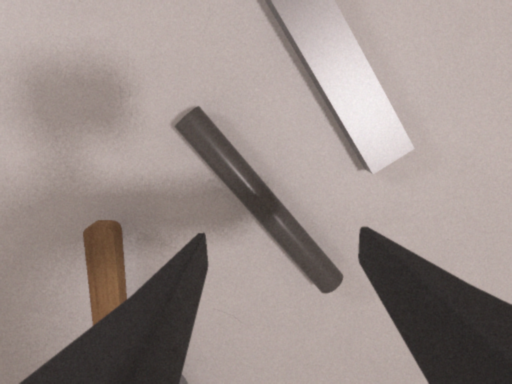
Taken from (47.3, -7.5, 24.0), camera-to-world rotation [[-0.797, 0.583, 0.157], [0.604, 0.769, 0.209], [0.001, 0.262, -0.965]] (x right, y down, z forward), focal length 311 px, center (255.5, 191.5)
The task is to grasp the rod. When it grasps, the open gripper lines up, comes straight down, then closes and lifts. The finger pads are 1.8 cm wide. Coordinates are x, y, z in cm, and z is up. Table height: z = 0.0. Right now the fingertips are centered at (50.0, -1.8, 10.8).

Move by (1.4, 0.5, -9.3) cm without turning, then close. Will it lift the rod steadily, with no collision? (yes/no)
no
